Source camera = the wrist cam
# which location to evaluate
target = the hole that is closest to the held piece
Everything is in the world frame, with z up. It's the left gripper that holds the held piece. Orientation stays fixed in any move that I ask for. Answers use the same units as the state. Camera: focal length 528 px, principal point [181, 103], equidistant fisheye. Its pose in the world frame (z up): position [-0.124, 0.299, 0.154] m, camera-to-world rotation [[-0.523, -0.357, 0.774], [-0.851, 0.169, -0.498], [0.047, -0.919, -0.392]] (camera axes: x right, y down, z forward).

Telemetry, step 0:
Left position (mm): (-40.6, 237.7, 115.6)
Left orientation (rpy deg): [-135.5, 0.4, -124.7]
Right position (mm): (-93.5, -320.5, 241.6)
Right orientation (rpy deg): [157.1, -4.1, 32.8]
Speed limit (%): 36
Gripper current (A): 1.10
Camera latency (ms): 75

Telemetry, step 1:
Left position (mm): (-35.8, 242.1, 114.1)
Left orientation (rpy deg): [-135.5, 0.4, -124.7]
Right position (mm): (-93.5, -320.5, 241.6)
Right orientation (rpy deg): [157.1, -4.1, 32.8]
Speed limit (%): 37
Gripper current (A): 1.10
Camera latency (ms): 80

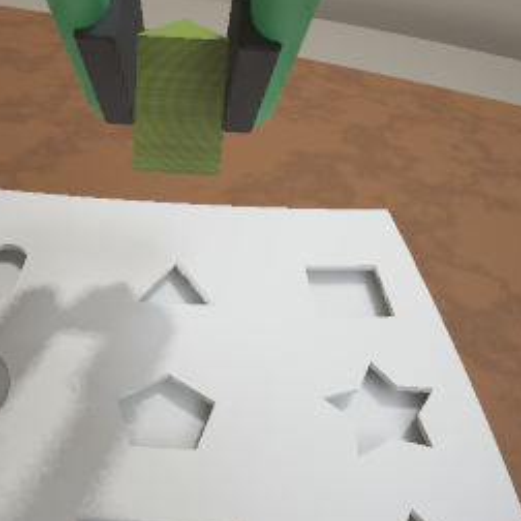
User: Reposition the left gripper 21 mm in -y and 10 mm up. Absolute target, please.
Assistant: (-35.8, 221.1, 124.1)
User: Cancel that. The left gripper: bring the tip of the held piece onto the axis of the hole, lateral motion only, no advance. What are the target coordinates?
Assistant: (-32.7, 239.5, 114.1)
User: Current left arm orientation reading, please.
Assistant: [-135.5, 0.4, -124.7]
